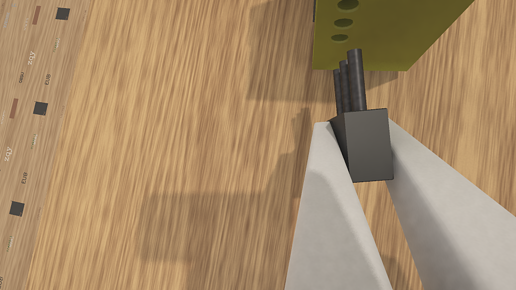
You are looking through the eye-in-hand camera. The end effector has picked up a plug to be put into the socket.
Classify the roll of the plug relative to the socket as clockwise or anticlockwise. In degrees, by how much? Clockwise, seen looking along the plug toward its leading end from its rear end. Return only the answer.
5° clockwise

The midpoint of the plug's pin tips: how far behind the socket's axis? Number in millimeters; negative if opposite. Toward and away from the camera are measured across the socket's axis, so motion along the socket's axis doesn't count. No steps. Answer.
-0.6

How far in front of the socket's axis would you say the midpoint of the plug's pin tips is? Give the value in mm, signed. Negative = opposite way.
0.6

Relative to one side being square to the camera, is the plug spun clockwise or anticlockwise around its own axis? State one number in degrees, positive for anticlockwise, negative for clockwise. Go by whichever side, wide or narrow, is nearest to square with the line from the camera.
-14

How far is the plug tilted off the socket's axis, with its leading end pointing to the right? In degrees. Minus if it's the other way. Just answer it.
-8

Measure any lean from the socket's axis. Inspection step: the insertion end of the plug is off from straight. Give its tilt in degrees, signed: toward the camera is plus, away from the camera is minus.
7°

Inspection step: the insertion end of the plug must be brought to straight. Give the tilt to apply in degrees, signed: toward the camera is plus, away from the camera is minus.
-7°

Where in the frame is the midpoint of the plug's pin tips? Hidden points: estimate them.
(345, 61)

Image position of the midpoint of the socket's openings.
(343, 24)

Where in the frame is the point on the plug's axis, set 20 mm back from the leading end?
(350, 115)

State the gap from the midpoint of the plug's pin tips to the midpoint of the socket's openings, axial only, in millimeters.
14.7

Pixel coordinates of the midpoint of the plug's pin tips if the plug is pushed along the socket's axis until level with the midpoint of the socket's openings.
(347, 23)

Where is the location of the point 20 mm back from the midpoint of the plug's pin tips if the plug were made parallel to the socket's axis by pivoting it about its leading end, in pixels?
(343, 114)
